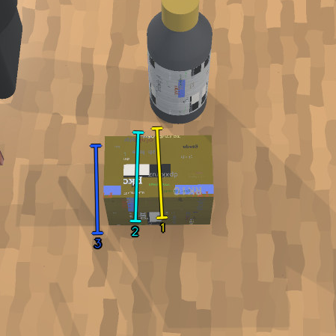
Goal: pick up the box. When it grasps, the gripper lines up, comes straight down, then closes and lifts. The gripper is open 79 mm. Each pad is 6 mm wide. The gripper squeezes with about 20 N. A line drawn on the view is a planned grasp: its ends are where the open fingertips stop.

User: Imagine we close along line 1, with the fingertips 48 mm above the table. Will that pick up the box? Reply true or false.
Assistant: true
